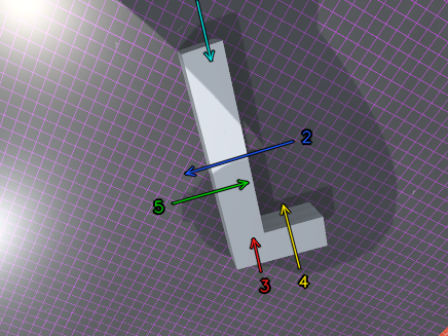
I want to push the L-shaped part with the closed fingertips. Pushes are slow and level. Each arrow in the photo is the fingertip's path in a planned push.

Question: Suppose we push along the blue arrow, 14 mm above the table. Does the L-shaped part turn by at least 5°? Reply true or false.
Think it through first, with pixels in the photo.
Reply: The push goes from (293, 141) to (186, 173).
In the photo, it goes mostly left.
The center of mass is at (240, 178).
The push's line passes above the center of mass.
Pushing left, above the center of mass, turns it counterclockwise.
Answer: true
